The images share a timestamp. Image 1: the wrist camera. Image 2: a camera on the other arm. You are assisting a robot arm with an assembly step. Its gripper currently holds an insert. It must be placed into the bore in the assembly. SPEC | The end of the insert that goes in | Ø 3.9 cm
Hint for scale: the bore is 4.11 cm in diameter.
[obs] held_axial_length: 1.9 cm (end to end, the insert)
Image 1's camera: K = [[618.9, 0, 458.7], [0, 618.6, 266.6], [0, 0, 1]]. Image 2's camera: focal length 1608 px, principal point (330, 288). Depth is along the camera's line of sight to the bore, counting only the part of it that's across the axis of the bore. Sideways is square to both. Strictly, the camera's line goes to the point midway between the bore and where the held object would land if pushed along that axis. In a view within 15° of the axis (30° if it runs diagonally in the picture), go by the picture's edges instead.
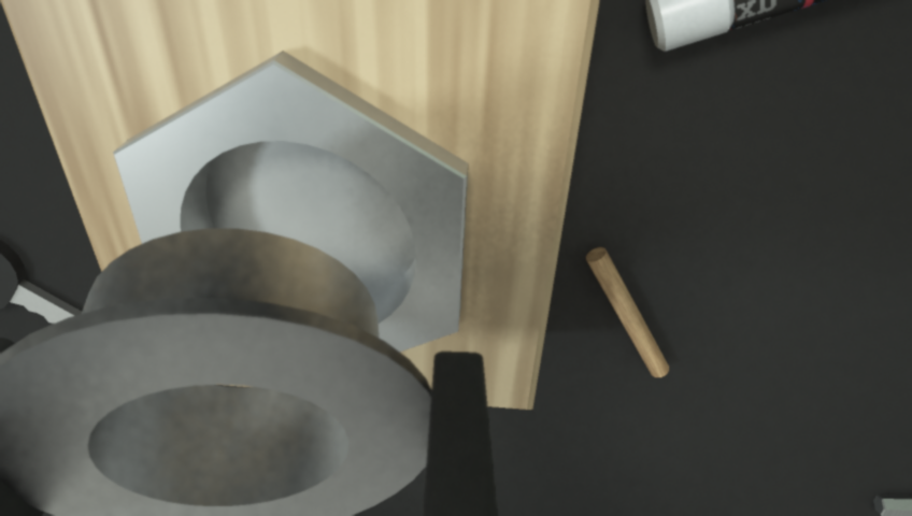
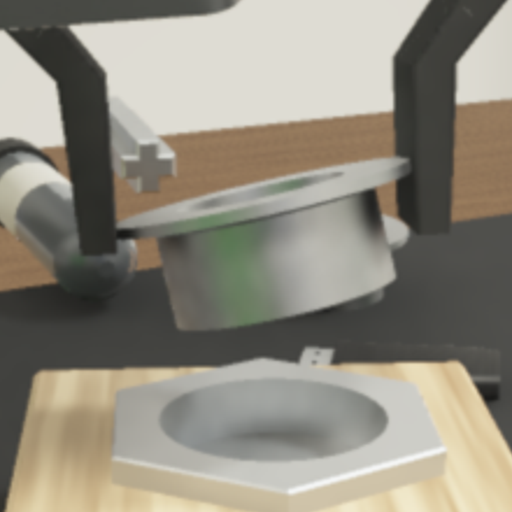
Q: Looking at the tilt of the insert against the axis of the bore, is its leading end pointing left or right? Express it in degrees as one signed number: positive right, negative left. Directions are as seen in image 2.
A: +13
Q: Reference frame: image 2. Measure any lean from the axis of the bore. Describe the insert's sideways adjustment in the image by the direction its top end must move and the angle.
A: Right, 13°
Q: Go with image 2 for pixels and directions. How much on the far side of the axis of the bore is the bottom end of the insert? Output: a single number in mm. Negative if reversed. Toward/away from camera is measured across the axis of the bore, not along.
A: -1.3
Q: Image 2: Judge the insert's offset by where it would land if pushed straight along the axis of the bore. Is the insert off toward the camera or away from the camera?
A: toward the camera
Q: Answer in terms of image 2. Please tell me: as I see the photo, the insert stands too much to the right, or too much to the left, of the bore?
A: Too much to the right
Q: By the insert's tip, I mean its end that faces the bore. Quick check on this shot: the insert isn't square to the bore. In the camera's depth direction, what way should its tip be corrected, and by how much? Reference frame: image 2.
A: Away from the camera, 9°
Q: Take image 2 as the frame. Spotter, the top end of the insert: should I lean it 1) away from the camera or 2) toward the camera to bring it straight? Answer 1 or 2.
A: 2
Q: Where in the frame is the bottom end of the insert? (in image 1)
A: (240, 329)
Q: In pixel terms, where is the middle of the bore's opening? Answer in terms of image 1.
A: (298, 250)
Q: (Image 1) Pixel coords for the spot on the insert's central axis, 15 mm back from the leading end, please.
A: (229, 421)
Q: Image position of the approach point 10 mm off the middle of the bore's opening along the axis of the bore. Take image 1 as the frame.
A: (281, 285)
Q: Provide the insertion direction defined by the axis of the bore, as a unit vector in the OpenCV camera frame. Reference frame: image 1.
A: [0.07, -0.58, 0.81]
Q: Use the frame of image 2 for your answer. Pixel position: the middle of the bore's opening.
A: (273, 417)
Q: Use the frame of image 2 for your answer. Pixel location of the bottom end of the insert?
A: (286, 300)
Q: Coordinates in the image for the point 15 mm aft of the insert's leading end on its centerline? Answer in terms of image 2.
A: (266, 216)
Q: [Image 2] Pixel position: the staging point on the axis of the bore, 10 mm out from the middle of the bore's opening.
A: (274, 364)
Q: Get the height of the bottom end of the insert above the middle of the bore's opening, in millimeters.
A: 22.3 mm
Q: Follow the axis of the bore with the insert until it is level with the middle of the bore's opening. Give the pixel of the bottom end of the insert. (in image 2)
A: (285, 419)
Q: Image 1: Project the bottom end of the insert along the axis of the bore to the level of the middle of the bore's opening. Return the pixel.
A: (286, 243)
